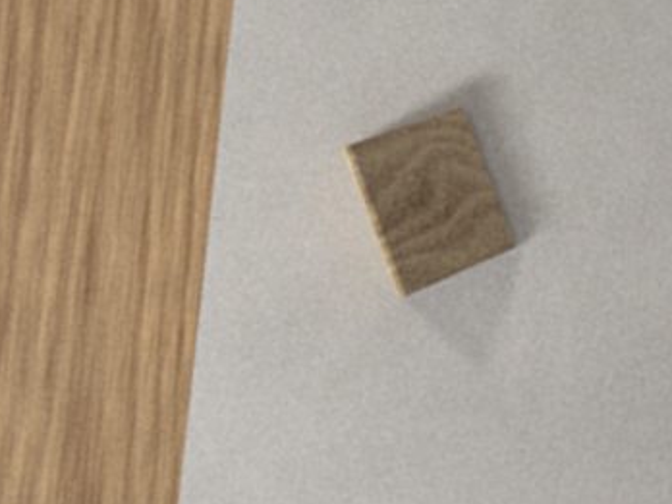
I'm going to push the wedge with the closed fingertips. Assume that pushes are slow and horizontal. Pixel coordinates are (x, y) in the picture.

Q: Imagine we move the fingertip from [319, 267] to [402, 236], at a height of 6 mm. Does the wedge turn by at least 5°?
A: Yes
